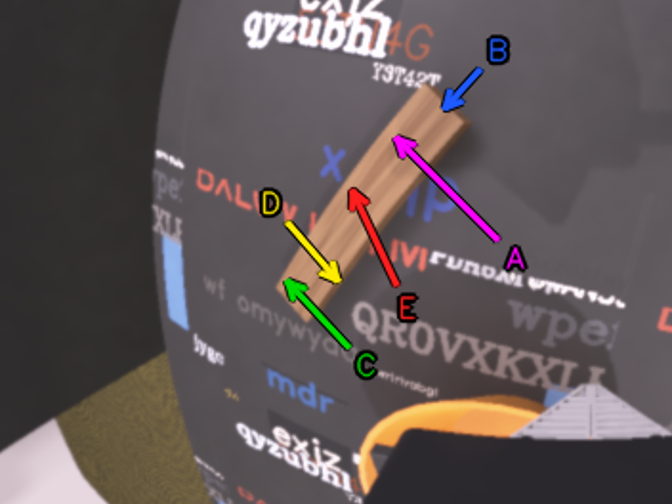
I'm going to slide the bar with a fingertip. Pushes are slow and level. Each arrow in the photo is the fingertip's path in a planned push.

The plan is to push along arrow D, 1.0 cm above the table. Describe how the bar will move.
It slides, and turns counterclockwise by about 20° (seen from above).
